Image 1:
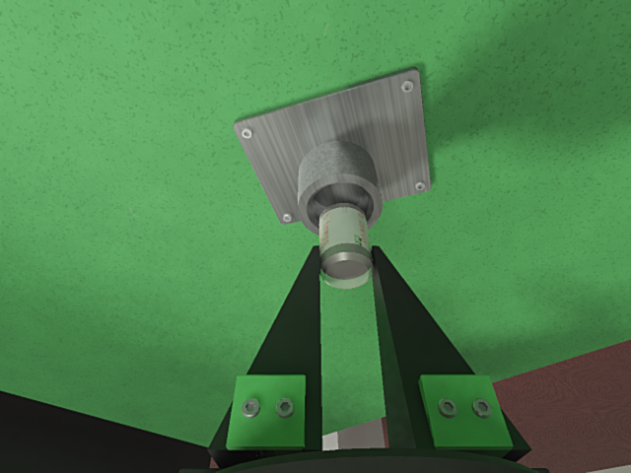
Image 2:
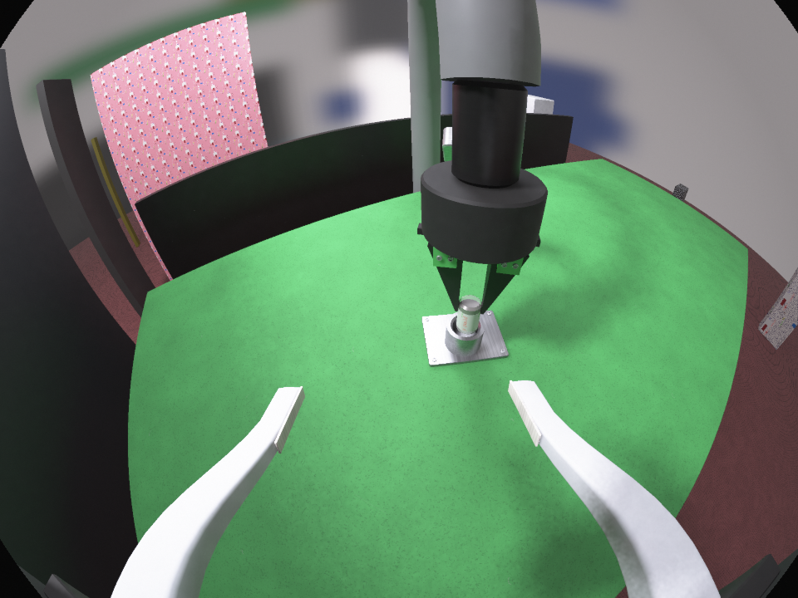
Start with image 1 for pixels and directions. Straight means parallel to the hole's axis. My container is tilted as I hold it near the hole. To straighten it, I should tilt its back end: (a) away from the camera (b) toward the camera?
a

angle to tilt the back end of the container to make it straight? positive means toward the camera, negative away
-2°

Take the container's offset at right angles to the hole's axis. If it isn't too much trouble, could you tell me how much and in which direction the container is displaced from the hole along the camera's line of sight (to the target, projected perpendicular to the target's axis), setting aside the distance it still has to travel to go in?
4.1 mm away from the camera

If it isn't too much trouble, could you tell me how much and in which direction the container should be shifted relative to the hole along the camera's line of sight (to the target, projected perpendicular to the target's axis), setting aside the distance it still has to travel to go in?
4.1 mm toward the camera
